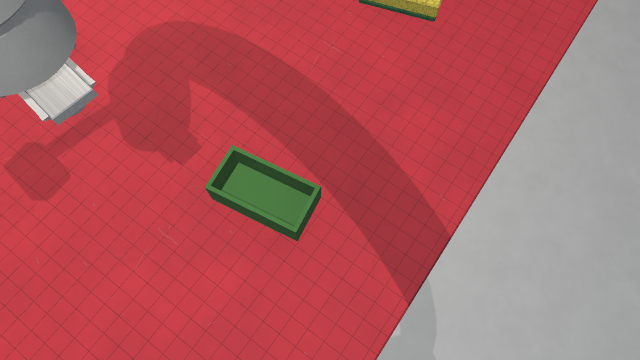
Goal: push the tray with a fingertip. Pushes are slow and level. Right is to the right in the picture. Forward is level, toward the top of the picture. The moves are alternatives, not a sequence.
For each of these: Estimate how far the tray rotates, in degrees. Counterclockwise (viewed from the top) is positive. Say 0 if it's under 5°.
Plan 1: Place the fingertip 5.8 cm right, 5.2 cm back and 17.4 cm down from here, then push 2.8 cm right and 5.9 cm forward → -16
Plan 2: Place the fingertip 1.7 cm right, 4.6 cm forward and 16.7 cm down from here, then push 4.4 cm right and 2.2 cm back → 0
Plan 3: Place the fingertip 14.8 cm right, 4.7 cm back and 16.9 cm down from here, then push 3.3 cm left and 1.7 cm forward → -18
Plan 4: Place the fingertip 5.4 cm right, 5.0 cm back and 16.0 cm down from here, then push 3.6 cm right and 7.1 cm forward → -21
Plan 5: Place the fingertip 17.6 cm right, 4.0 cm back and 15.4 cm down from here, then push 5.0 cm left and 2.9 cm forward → 0
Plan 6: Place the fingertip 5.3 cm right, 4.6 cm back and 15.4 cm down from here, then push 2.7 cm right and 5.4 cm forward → -22
